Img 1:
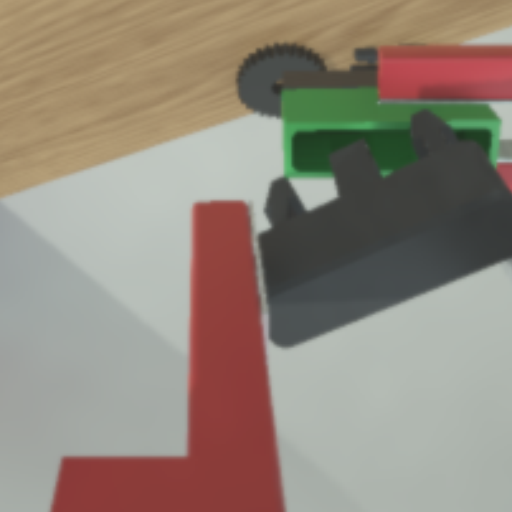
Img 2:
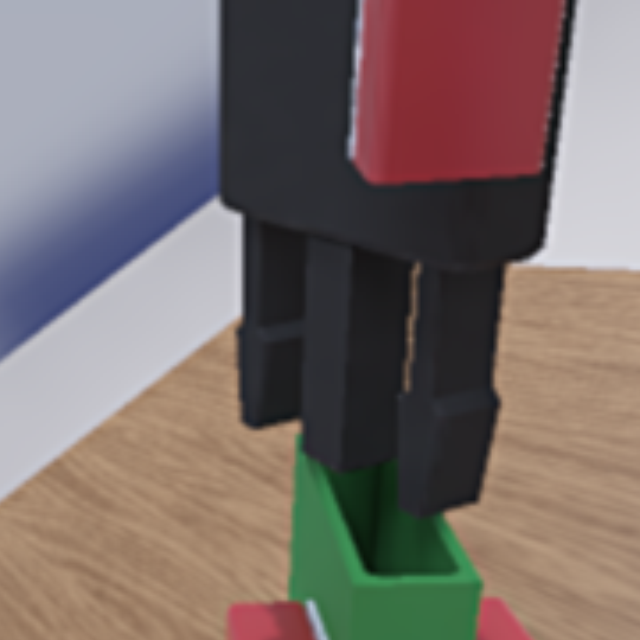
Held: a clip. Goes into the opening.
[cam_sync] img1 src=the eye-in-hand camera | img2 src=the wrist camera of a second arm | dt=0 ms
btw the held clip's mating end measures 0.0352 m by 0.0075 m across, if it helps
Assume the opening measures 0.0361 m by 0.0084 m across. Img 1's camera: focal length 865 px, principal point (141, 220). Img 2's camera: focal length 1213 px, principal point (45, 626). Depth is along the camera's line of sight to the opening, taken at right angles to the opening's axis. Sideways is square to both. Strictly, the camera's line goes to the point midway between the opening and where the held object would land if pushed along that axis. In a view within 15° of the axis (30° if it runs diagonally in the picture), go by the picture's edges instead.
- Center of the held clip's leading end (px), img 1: (354, 162)
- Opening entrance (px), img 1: (389, 150)
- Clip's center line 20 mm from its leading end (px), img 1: (366, 205)
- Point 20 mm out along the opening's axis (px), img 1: (404, 189)
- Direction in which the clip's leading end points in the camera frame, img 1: [0.12, -0.41, 0.90]
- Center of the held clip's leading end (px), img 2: (349, 458)
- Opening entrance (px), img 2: (376, 497)
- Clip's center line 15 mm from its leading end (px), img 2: (357, 315)
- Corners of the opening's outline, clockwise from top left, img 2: (309, 437), (384, 434), (463, 575), (366, 577)
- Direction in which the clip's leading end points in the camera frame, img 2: [0.07, 0.87, 0.49]
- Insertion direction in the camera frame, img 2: [0.05, 0.88, 0.48]
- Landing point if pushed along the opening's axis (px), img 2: (348, 473)
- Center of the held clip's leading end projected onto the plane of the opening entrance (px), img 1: (353, 159)
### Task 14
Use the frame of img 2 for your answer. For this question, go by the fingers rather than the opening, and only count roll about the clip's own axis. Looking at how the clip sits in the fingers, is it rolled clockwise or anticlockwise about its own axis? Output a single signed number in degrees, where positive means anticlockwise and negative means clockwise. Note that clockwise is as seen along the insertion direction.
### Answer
26.8
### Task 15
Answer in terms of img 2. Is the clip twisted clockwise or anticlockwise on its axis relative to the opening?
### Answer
Anticlockwise
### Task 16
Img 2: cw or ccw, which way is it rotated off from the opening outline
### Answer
ccw
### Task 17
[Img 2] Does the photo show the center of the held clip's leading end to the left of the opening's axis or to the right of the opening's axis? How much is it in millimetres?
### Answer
Left, 3.0 mm
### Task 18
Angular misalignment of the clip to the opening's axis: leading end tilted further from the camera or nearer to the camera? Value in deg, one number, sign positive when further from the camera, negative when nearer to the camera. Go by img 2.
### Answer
1.0
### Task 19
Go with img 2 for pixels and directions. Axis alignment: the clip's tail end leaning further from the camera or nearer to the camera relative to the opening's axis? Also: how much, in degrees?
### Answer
Nearer, 1.0 degrees
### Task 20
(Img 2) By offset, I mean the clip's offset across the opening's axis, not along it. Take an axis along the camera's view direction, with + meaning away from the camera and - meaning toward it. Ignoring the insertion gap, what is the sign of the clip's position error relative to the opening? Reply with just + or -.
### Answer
+
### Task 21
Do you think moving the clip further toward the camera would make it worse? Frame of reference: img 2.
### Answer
No
